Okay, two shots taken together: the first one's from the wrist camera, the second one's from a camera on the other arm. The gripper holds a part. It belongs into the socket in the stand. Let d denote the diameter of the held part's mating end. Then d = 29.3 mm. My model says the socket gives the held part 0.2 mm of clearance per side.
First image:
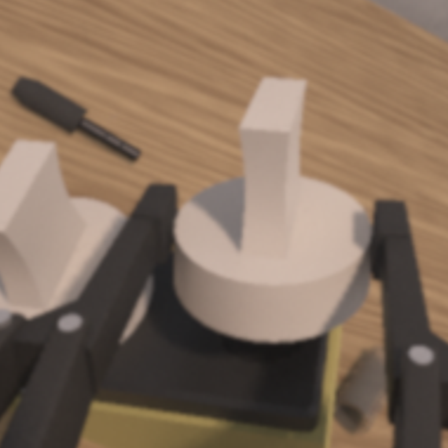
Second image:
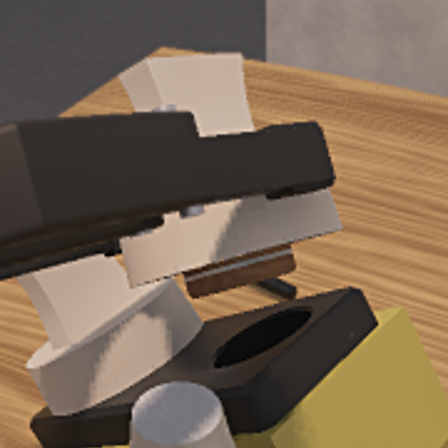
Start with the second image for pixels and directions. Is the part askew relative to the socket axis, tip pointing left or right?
Left

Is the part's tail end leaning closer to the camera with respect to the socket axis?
No

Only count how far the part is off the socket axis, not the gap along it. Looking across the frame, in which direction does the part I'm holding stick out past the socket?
To the right.

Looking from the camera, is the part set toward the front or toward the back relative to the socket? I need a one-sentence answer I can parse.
It is set toward the front.

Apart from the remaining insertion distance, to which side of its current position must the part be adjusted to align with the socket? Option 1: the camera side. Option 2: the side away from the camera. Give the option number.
2
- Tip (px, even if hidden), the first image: [272, 291]
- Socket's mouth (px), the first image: [263, 318]
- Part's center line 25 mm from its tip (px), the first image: [273, 222]
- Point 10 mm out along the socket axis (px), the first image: [261, 300]
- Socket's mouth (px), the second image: [260, 335]
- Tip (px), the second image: [243, 285]
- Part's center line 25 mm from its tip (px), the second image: [218, 194]
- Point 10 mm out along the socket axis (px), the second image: [243, 304]
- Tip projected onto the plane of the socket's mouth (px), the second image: [270, 333]
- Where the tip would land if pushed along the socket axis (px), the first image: [274, 317]

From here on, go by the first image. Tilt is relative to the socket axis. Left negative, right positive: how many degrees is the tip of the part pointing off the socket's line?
-5°

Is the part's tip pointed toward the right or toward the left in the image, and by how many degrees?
Toward the left, 5°
